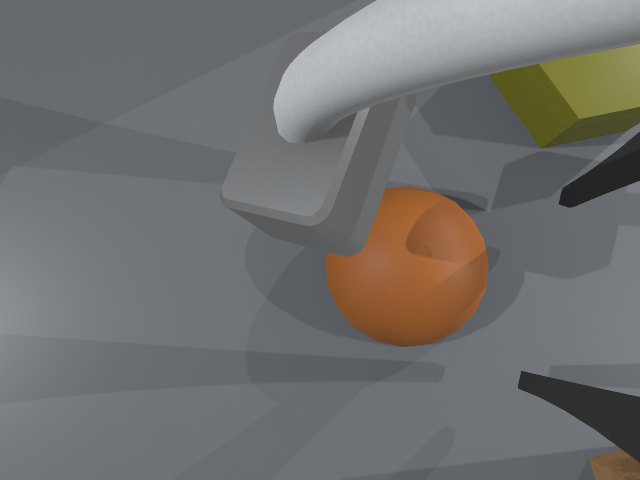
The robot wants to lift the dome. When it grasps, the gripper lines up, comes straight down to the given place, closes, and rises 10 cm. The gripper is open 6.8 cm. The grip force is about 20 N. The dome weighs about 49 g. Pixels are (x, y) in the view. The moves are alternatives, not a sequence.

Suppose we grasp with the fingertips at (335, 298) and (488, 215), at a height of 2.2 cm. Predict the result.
It slips out of the fingers as they lift.

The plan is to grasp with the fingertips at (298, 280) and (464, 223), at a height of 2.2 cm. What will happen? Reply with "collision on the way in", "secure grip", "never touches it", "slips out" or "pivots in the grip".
collision on the way in
